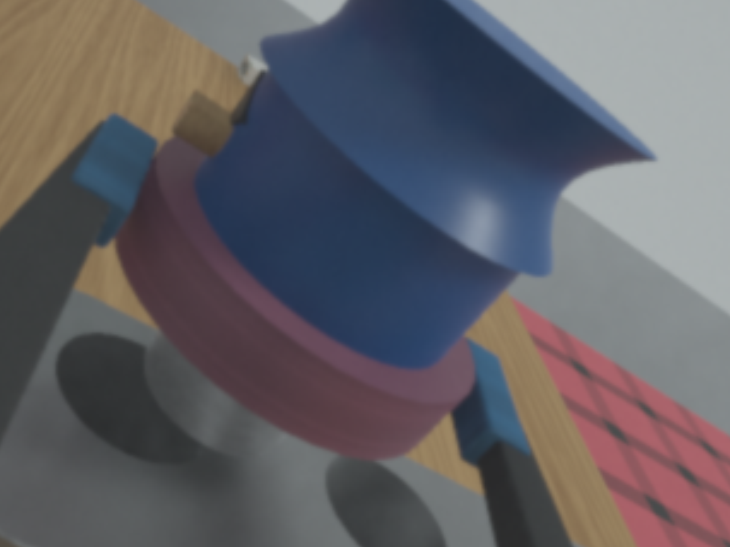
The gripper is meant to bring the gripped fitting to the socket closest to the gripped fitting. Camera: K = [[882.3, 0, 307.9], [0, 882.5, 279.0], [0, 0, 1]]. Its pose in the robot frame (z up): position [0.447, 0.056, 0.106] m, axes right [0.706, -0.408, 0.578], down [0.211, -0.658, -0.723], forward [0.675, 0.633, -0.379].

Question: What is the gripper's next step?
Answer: Move the gripped fitting 0.0097 m to the left and 0.0052 m toward the viewer. Then push it straight in.
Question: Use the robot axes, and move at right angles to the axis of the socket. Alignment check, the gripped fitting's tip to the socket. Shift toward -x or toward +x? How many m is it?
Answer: 0.0105 m -x
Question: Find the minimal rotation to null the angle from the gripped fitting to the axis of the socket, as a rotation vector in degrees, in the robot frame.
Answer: [0, 0, 0]
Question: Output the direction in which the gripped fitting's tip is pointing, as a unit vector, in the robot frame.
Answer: [-0.01, 0.00, -1.00]
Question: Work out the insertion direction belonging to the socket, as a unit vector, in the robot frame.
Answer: [0.00, 0.00, -1.00]
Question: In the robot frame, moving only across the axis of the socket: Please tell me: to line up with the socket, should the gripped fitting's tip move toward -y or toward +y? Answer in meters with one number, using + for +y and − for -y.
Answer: 0.0031
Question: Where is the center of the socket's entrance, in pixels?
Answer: (136, 395)
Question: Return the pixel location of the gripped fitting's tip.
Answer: (212, 396)
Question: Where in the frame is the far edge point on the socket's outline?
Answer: (166, 359)
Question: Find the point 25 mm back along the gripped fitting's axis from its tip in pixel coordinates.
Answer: (302, 284)
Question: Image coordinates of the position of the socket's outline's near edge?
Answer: (99, 437)
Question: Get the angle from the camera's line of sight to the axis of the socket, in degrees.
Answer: 55.2
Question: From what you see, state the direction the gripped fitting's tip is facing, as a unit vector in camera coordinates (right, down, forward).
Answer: [-0.58, 0.72, 0.37]
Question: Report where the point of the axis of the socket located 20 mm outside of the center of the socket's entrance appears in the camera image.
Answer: (203, 304)
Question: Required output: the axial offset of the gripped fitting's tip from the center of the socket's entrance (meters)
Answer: 0.0051
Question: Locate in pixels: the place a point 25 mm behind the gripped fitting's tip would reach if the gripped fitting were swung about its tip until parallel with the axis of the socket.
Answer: (301, 284)
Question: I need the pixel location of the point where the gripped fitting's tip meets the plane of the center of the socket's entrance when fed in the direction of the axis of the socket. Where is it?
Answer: (195, 416)
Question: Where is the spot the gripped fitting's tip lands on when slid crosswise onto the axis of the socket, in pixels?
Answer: (152, 373)
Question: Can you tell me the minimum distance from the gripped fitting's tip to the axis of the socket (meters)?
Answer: 0.0110
